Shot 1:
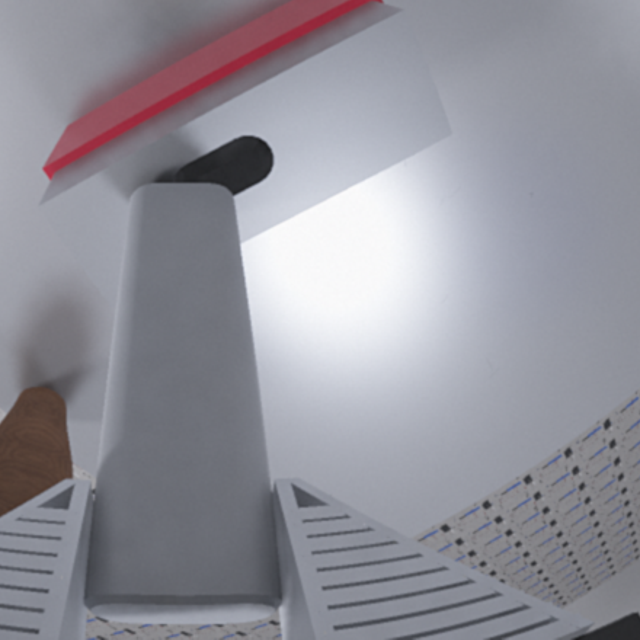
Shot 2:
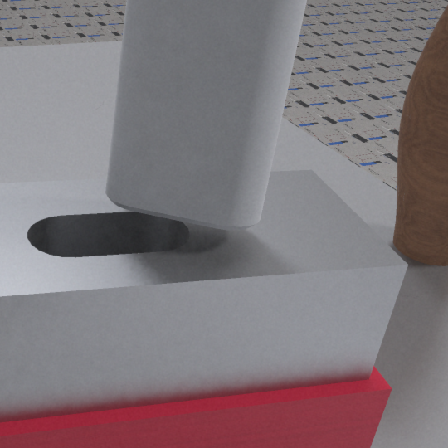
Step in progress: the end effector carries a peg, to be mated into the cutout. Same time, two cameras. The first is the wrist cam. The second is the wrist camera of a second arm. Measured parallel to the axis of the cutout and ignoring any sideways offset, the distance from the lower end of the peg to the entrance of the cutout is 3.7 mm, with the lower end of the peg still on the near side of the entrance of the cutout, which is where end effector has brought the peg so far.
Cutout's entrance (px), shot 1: (223, 173)
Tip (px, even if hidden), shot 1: (182, 203)
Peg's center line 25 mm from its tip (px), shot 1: (182, 258)
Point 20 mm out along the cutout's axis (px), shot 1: (229, 202)
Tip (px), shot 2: (181, 210)
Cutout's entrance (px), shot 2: (109, 232)
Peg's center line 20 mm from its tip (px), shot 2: (197, 105)
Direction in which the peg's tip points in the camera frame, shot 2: [-0.12, 0.89, 0.44]
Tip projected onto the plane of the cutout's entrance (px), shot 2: (179, 227)
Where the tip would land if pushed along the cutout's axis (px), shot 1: (182, 197)
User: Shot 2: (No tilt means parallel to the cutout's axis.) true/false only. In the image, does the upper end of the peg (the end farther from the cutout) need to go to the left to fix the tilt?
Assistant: true
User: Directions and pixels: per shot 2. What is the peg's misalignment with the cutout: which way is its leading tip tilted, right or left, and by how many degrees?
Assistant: Left, 2.3 degrees
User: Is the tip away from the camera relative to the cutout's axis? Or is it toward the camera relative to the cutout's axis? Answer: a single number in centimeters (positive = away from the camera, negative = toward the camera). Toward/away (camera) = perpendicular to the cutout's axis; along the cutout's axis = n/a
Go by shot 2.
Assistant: 0.5
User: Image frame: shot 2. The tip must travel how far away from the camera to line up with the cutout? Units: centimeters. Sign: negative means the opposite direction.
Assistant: -0.5
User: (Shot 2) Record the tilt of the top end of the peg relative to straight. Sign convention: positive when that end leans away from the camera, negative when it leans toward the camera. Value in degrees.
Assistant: 8.3°
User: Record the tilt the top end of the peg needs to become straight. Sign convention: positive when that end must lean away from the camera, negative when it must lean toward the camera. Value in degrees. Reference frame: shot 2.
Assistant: -8.3°
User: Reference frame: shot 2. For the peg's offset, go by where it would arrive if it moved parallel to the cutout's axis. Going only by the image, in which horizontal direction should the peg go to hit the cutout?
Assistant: Leftward
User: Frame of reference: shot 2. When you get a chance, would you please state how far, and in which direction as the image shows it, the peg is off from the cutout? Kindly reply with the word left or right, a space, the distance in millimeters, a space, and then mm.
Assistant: right 13 mm
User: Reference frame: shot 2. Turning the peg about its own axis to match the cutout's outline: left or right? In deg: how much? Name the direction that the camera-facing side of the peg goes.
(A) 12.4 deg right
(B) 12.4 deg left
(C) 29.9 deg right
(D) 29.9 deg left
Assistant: C
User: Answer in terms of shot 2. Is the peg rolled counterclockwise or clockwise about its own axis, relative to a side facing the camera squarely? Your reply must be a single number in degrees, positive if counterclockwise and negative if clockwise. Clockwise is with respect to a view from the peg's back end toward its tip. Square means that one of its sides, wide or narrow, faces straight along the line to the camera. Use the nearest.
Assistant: -8.7
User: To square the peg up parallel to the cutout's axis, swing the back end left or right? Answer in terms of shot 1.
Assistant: Right
